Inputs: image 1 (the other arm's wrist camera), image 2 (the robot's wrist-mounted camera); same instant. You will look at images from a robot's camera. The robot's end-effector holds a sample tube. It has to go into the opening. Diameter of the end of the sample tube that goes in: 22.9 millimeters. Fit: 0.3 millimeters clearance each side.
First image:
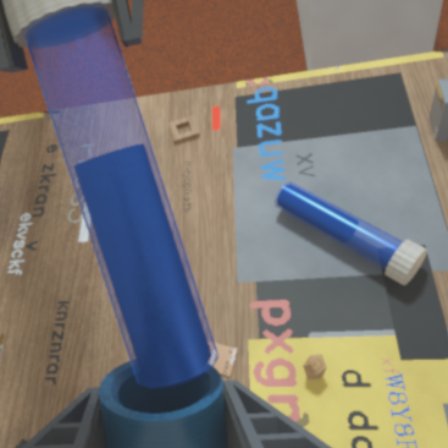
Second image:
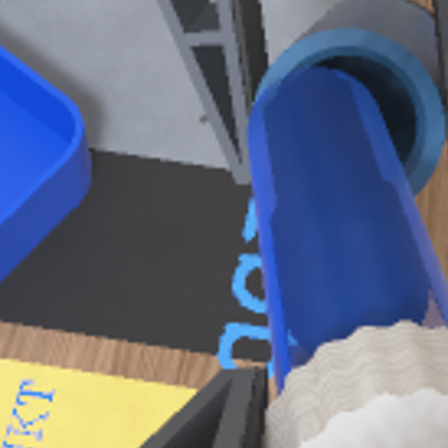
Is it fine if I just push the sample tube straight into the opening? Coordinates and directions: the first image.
No. Tilt the sample tube's tail end 12° right and 10° towards the camera, pivoting on its leading end. Move the sample tube 0.005 m left. Then guide it straight in.
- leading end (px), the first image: (178, 370)
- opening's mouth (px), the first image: (160, 383)
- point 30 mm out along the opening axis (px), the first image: (150, 277)
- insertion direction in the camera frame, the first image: [0.10, 0.98, 0.20]
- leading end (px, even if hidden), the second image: (314, 131)
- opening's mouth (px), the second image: (347, 125)
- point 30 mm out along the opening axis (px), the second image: (322, 166)
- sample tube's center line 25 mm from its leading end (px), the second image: (328, 188)
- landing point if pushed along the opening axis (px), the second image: (317, 126)
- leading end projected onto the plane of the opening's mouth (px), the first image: (179, 382)
